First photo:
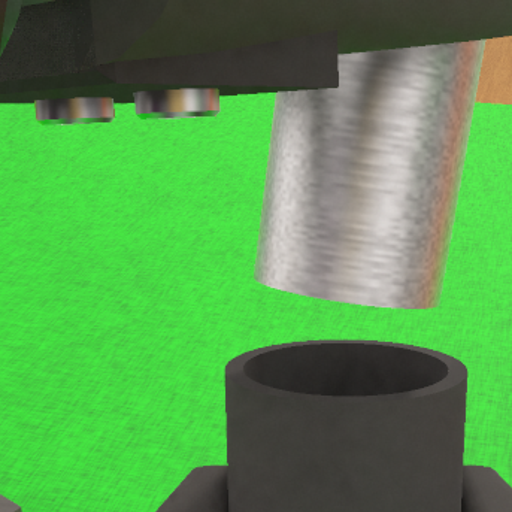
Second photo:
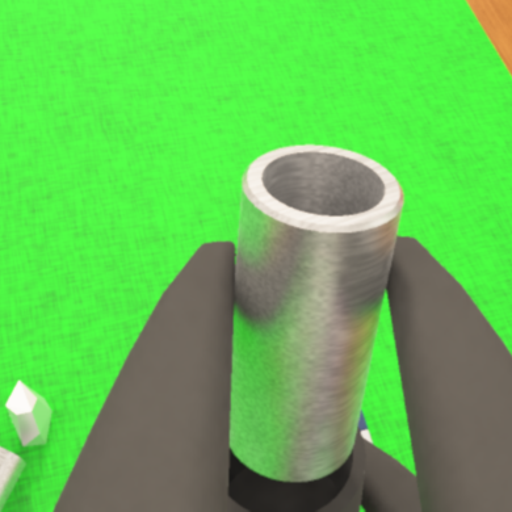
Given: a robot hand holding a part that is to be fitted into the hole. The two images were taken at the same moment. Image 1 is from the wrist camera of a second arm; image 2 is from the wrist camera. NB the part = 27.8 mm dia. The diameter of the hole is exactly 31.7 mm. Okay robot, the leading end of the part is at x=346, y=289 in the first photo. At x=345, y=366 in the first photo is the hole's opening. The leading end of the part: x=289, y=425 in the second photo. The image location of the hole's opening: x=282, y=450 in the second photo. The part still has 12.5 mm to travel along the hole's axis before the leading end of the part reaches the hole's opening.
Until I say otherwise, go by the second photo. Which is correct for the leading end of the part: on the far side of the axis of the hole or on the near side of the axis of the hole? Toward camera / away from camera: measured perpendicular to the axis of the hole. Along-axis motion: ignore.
Near side
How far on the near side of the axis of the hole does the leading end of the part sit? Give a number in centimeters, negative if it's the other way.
0.2
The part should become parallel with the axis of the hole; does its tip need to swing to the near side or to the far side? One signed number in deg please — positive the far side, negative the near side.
7
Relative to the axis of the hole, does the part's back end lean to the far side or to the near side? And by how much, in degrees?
Far side, 7°
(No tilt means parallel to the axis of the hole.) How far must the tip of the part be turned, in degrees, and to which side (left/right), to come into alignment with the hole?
5 degrees, right
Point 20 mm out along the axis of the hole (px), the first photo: x=346, y=236
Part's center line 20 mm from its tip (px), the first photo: x=366, y=151
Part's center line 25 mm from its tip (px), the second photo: x=301, y=337
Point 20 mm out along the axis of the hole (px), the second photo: x=282, y=394
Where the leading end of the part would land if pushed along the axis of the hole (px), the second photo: x=289, y=459
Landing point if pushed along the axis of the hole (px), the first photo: x=345, y=371
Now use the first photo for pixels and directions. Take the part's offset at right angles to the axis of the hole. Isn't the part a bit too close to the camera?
Yes
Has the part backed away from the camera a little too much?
No
